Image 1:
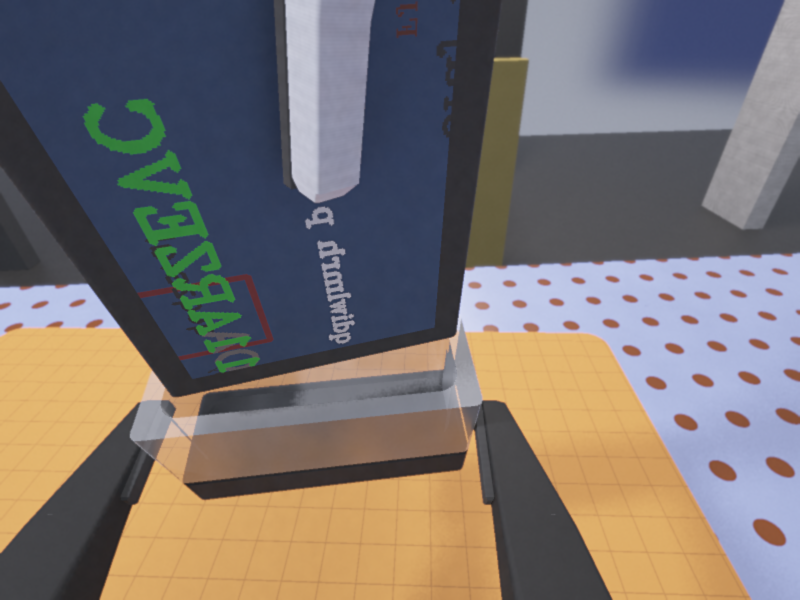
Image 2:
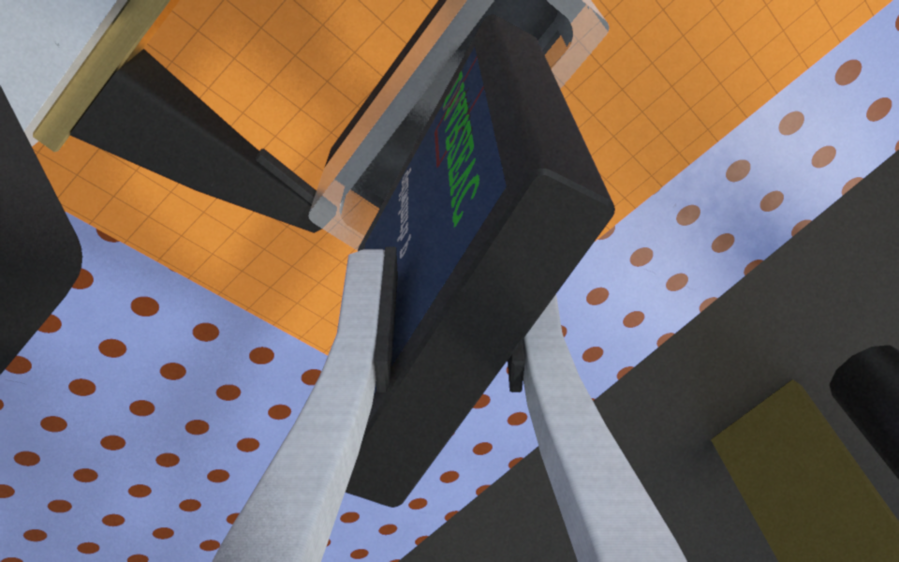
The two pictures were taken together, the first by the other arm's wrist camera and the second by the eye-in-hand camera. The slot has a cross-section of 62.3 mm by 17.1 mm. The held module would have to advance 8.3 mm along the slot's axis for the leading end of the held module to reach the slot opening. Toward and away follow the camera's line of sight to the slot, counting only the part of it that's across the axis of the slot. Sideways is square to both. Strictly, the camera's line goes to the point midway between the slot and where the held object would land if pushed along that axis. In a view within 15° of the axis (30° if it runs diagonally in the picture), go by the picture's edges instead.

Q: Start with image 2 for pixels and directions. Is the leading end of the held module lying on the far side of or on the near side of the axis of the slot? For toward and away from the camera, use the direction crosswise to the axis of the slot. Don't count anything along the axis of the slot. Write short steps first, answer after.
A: Image 2: leading end at (441, 153), slot at (449, 128)
Image 1: leading end at (320, 345), slot at (313, 368)
Let g be the gap along the axis, d the offset away from image 2's camera, and s the offset to the right in image 2
s ≈ -1.6 mm
In image 2 it looks 4.9 mm out along the axis: 0.35 g + 0.94 d + 0.01 s = 4.9
In image 1 it looks 4.1 mm out along the axis: 0.56 g + 0.31 d + 0.77 s = 4.1
Solving: g = 8.3 mm, d = 2.1 mm
Answer: Far side

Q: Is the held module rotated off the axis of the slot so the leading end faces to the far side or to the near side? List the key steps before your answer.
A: If it were straight, the held module would be seen about 22° from end-on
It's seen about 24° from end-on
Its rear end leans 24 - 22 = 2° to the far side, so its leading end points to the near side
Answer: Near side

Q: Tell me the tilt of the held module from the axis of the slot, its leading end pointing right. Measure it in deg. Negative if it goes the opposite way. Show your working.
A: Leading end at (441, 153)
50 mm back along its center line: (452, 297)
If it were straight, that would be at (440, 288)
The difference has a component of 12.0 px right
At about 7.0 px/mm, that's 12.0 / 7.0 = 1.7 mm
Its rear end leans asin(1.7 / 50) = 2° that way, so its leading end points left
Answer: -2

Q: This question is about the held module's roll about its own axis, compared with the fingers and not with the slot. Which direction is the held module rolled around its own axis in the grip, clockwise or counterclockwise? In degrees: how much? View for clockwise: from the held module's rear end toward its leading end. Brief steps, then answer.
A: Across its leading end, its midline runs from (418, 142) to (463, 164)
Square in the fingers, that would run from (415, 154) to (467, 153)
So it's rolled about 29° clockwise
Answer: 29° clockwise

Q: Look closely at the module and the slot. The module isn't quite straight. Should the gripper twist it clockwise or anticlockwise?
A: clockwise

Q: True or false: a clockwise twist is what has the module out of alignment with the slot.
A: False
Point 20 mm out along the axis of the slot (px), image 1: (296, 309)
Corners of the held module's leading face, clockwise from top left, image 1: (179, 355), (439, 302), (455, 336), (173, 398)
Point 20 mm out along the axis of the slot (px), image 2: (449, 167)
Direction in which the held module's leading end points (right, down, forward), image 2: [-0.04, -0.55, 0.84]
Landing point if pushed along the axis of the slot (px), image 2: (441, 138)
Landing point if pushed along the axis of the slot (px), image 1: (325, 367)

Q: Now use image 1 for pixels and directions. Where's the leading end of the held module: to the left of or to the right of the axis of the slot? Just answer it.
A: Right

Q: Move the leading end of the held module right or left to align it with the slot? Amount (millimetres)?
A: 2.5 mm left

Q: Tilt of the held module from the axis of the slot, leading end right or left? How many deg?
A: 1° left

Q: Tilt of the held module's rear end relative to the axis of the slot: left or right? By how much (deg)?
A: 1° right

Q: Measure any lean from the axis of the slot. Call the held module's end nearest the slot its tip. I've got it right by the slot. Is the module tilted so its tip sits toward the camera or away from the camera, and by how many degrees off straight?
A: Tip toward the camera, 3°

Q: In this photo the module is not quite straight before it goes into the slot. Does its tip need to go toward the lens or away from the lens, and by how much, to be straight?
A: Away from the lens, 3°
